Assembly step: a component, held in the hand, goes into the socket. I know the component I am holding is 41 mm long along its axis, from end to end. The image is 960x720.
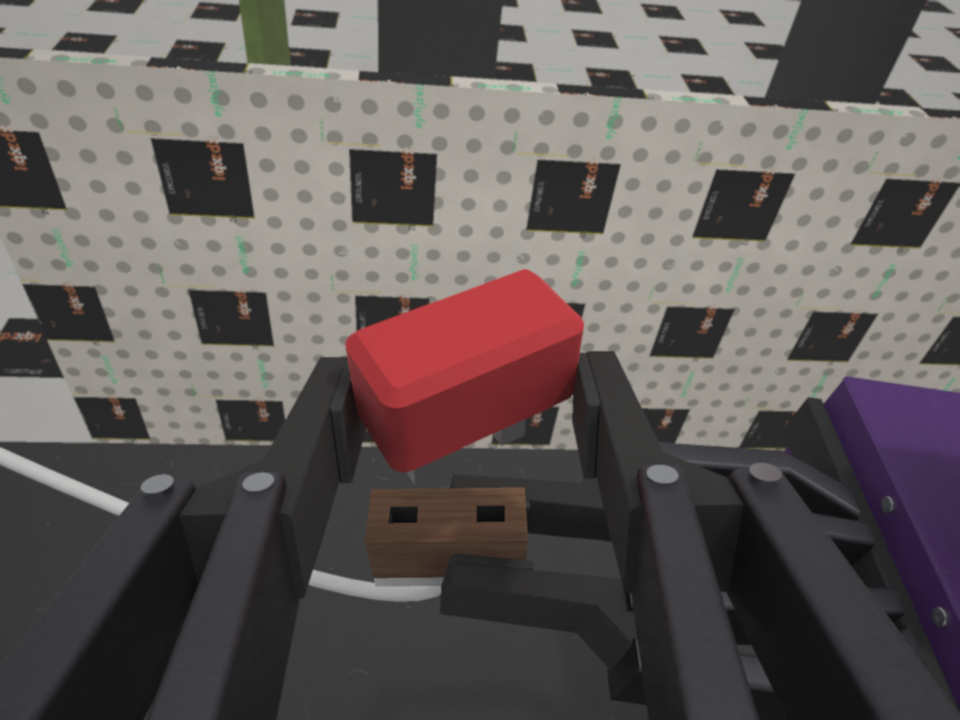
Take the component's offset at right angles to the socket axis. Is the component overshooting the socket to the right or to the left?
right
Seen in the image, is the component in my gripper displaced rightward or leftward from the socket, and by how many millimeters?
Rightward, 5.7 mm
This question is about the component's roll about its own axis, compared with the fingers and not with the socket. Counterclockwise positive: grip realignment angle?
-30°
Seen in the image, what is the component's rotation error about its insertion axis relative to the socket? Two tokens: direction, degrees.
anticlockwise 30
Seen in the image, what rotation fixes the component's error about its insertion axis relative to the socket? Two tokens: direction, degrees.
clockwise 30
